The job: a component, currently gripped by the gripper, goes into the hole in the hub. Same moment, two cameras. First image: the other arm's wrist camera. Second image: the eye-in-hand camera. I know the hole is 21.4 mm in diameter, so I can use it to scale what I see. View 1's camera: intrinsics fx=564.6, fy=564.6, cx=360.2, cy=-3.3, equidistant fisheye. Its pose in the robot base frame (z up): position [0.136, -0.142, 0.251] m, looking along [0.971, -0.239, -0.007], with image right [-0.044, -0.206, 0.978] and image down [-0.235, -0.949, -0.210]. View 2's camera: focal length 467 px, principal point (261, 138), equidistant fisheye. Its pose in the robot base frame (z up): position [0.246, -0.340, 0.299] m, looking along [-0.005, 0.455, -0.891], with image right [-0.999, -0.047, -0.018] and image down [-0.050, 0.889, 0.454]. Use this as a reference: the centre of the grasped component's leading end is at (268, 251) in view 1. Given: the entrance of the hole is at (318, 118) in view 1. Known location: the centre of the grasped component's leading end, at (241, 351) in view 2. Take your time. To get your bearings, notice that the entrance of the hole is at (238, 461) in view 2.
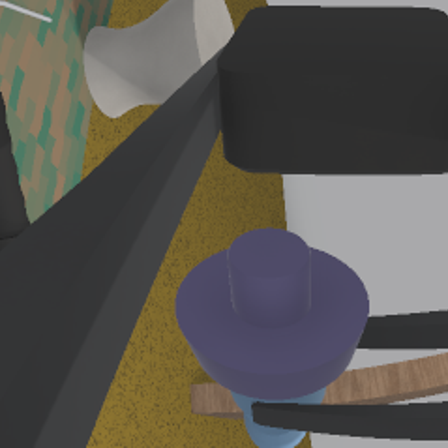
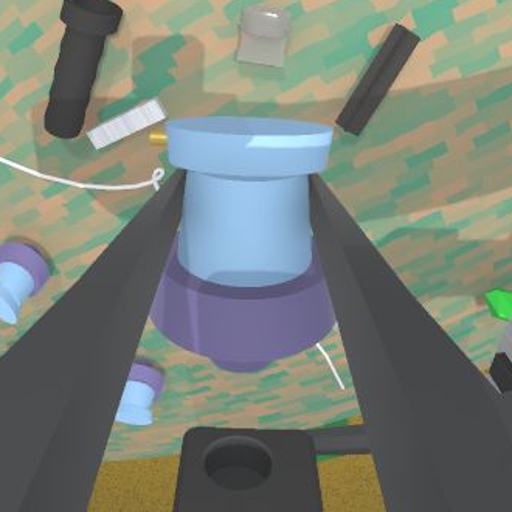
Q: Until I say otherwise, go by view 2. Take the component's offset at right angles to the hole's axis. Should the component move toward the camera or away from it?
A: toward

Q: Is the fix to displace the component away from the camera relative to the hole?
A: No

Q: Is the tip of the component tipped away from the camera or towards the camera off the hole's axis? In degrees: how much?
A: Towards, 2 degrees

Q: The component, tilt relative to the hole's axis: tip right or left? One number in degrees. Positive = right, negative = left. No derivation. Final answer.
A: 0

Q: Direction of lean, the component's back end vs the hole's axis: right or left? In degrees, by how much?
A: 0 degrees
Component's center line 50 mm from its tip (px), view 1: (276, 372)
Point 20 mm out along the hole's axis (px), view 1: (320, 195)
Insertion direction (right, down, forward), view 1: [0.02, -0.97, -0.23]
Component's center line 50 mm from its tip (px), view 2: (246, 191)
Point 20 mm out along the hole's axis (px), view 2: (239, 423)
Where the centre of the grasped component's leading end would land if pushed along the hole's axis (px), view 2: (238, 432)
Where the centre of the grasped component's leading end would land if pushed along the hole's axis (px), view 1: (259, 116)

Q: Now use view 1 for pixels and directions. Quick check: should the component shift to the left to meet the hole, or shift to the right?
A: It should shift to the right.

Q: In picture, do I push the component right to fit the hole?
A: Yes
